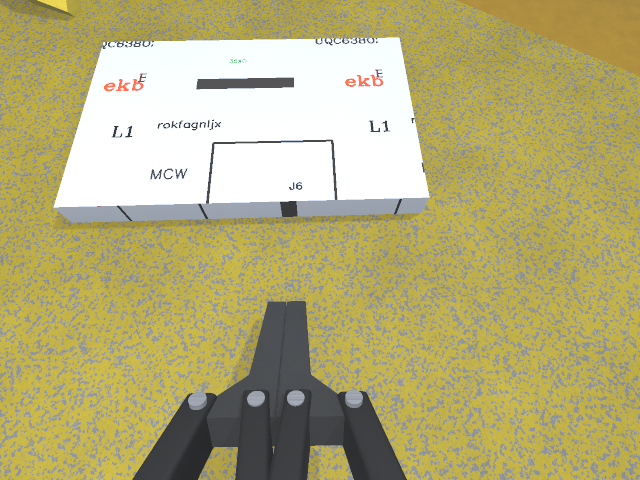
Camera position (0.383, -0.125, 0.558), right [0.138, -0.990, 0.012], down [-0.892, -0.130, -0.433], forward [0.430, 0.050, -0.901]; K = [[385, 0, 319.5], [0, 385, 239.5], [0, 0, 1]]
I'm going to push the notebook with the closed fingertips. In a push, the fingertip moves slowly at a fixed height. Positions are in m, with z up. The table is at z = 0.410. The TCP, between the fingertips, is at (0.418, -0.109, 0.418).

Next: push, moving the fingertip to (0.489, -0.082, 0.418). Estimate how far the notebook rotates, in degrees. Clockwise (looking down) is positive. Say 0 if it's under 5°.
0

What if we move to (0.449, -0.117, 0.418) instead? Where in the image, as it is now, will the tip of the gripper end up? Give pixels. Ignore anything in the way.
(319, 242)

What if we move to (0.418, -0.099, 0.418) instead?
(260, 310)
